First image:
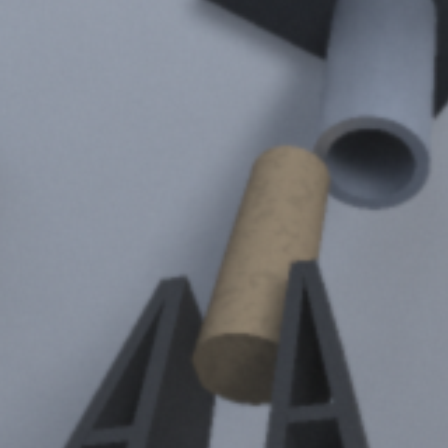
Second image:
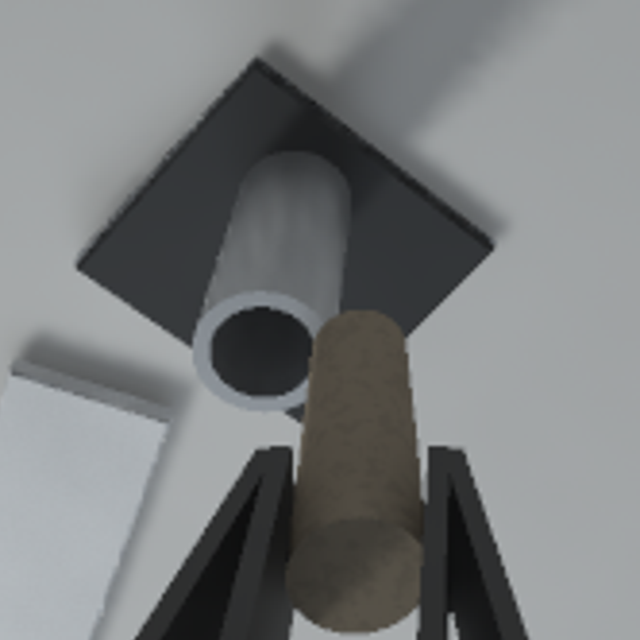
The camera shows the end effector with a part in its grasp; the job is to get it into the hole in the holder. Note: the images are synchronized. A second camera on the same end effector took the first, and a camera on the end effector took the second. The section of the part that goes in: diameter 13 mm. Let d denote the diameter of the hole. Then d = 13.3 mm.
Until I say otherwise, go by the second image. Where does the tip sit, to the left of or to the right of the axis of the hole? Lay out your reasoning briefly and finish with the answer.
Tip at (359, 350), hole at (262, 353)
Gap along the axis ≈ 0.4 mm
Pushed straight in, it lands at (360, 348)
Its miss has a component of 95.5 px right
Scale that way ≈ 8.02 px/mm
Offset = 95.5 / 8.02 = 11.9 mm
Answer: right
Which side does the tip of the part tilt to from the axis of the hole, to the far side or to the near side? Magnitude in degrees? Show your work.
If it were straight, the part would be seen about 34° from end-on
It's seen about 33° from end-on
Its rear end leans 34 - 33 = 1° to the near side, so its tip points to the far side
Answer: far side, 1°
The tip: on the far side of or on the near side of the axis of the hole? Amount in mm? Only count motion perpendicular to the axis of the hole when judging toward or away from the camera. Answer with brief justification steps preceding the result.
The second image: tip at (359, 350), hole at (262, 353)
The first image: tip at (290, 176), hole at (370, 164)
Let g be the gap along the axis, d the offset away from the second image's camera, and s the offset to the right in the second image
s ≈ 11.9 mm
In the second image it looks -2.4 mm out along the axis: 0.57 g + 0.82 d - 0.05 s = -2.4
In the first image it looks 3.0 mm out along the axis: 0.63 g - 0.77 d + 0.08 s = 3.0
Solving: g = 0.3 mm, d = -2.4 mm
Answer: near side, 2.4 mm
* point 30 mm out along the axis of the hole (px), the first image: (356, 309)
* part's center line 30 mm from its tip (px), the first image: (255, 325)
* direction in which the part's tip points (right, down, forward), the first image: [0.12, -0.63, 0.77]
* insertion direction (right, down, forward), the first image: [0.07, -0.62, 0.78]
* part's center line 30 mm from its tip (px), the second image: (358, 520)
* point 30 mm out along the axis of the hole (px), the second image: (225, 526)
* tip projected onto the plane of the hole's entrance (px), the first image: (291, 174)
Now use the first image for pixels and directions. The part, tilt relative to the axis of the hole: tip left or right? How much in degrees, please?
right, 2°
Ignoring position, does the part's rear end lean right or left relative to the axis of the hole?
left
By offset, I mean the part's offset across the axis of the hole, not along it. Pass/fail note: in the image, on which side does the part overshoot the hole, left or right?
Left
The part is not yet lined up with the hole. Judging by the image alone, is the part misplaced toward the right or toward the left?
Toward the left
